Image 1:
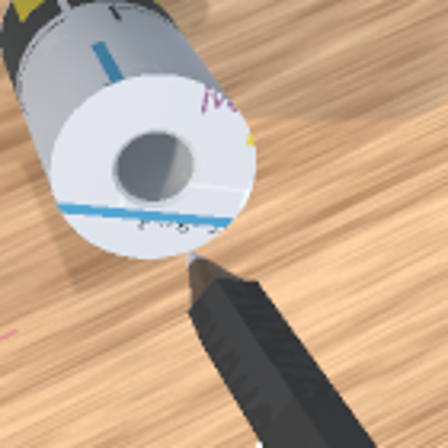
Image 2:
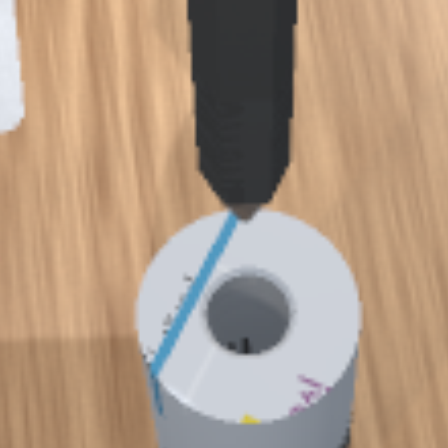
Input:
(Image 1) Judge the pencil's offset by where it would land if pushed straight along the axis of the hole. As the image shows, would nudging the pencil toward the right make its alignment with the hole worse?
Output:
No
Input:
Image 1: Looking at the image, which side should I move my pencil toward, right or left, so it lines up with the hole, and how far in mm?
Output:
Right, 1 mm
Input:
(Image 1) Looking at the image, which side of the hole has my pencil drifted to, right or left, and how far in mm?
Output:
Left, 1 mm
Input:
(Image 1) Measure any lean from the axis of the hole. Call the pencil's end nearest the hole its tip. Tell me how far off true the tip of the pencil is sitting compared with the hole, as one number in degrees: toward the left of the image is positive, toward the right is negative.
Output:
3°
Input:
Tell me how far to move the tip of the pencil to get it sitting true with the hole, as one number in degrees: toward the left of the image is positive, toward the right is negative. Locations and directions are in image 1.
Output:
-3°
